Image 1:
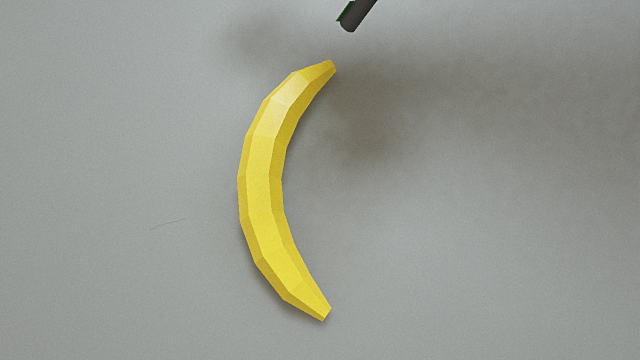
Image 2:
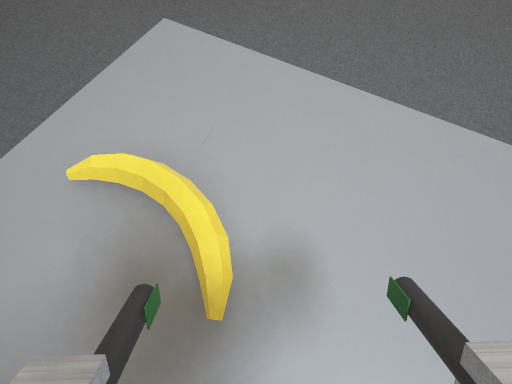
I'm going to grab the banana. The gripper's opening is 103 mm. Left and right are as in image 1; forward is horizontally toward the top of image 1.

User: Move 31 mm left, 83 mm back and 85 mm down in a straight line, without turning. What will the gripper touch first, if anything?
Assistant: Nothing
